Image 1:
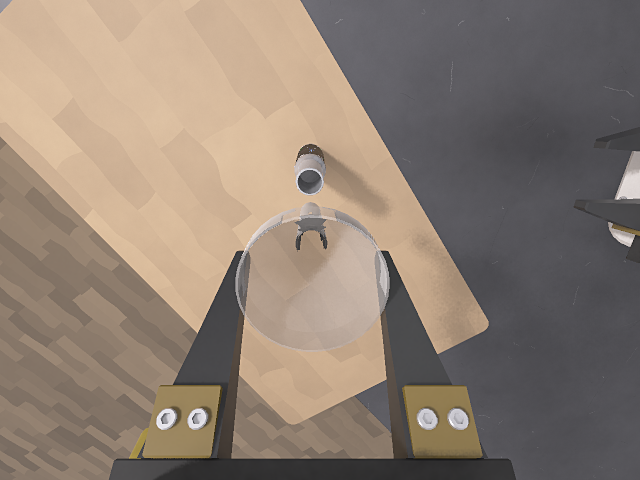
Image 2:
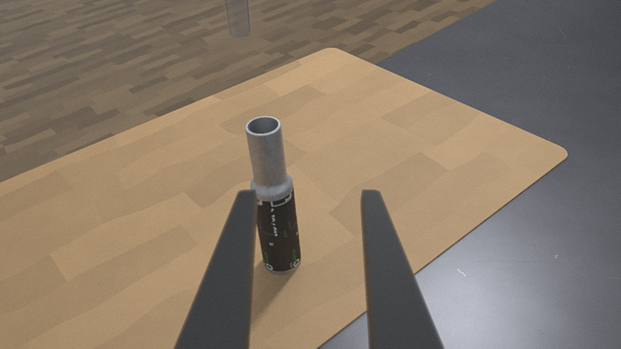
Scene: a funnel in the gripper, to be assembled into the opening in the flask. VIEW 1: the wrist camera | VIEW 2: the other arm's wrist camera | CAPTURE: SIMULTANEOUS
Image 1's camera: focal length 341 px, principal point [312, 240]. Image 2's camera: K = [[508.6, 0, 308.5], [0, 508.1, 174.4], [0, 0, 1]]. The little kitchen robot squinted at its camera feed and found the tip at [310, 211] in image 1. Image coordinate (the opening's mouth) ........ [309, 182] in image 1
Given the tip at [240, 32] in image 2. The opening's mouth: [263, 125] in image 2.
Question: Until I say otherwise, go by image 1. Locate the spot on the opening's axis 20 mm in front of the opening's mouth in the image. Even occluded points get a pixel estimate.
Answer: [309, 189]
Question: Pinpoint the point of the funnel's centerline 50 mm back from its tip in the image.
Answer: [311, 244]
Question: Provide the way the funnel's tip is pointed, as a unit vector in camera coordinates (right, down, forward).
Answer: [-0.01, -0.36, 0.93]
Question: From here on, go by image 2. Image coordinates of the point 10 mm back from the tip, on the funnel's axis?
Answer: [237, 12]
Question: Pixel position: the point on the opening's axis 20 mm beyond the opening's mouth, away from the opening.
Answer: [258, 93]
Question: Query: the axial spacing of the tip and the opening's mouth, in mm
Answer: 54.0 mm
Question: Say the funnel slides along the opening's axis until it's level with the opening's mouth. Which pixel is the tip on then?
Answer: [255, 126]
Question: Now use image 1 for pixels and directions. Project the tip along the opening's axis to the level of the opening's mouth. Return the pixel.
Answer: [310, 188]
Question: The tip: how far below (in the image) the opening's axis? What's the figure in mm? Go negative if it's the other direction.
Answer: 4.3
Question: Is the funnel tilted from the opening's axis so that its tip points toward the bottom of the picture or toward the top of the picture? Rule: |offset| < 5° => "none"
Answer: none
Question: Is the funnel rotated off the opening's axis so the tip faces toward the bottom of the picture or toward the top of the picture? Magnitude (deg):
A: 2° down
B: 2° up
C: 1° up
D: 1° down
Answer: A
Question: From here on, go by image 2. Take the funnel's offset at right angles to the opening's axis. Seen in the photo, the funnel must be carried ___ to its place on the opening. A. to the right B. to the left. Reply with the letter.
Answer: A
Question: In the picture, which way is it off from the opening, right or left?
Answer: left
